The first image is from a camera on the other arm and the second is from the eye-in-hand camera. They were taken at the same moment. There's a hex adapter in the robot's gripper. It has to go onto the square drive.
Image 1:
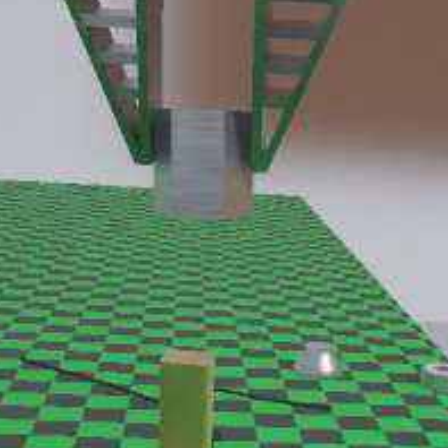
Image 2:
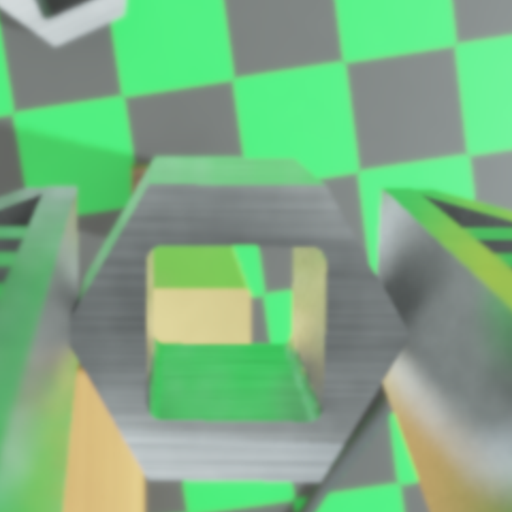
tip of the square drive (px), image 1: (188, 357)
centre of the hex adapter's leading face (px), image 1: (203, 216)
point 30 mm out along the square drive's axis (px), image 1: (191, 239)
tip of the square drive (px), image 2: (198, 339)
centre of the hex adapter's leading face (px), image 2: (223, 275)
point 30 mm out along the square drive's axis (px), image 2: (212, 420)
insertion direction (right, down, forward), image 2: [0.01, -0.15, 0.99]
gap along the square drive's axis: 33.8 mm
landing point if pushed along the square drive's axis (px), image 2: (204, 214)
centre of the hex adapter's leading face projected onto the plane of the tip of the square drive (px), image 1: (198, 342)
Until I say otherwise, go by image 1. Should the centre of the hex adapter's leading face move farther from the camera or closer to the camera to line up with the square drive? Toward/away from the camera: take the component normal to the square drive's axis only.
closer
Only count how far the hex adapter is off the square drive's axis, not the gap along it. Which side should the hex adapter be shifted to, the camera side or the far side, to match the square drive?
The camera side, 15.3 mm.
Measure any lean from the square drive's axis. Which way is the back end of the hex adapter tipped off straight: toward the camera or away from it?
The back end is tipped away from the camera.
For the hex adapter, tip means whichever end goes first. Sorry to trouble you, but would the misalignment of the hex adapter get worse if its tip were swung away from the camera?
No
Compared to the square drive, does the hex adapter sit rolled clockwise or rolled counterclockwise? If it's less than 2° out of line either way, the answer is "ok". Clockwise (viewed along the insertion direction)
ok
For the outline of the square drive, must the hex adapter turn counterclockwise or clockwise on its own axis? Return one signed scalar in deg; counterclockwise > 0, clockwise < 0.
0
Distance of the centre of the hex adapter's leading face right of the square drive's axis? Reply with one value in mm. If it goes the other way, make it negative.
2.8
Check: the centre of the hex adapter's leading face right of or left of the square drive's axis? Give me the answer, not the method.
right
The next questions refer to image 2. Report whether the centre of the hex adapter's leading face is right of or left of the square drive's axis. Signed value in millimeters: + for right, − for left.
0.6
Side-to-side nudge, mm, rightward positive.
-0.6 mm
